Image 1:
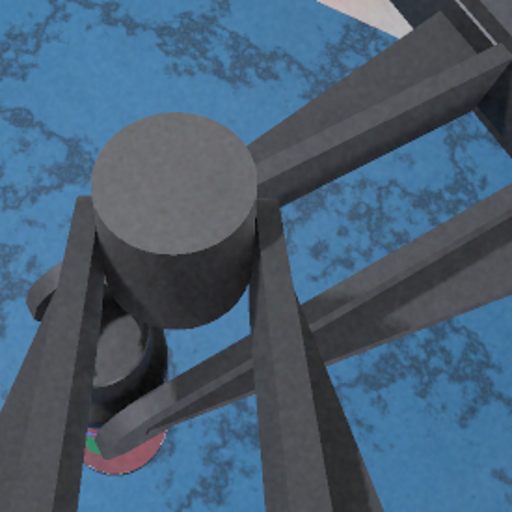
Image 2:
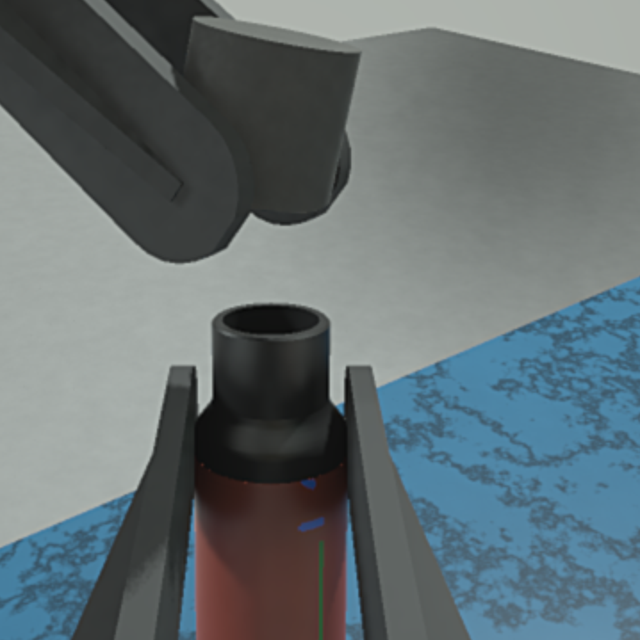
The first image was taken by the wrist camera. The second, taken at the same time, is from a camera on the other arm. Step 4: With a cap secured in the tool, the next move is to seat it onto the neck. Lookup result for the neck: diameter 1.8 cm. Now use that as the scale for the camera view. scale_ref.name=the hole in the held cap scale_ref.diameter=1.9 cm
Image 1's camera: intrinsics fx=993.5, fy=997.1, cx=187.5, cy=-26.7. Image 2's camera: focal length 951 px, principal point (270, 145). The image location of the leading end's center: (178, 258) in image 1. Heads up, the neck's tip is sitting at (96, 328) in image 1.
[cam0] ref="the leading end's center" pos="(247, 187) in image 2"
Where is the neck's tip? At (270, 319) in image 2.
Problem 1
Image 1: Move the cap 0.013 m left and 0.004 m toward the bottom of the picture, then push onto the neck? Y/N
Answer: No. Tilt the cap's rear end 2.0° right and 11.5° toward the bottom of the picture, pivoting on its leading end. Then make that move, and slide it straight on.
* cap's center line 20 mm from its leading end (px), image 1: (174, 182)
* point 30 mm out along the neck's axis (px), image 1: (82, 273)
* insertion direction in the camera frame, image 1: [-0.02, 0.55, 0.83]
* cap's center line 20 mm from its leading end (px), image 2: (276, 40)
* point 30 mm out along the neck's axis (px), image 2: (270, 122)
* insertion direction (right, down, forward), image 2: [0.00, 0.99, 0.13]
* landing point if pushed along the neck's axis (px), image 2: (248, 350)
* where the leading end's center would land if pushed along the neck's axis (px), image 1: (177, 302)

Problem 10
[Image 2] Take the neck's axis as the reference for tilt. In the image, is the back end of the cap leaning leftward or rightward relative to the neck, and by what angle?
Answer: Rightward, 10.9°

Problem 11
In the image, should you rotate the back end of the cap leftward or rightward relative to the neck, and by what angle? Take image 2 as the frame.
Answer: Leftward, 10.9°
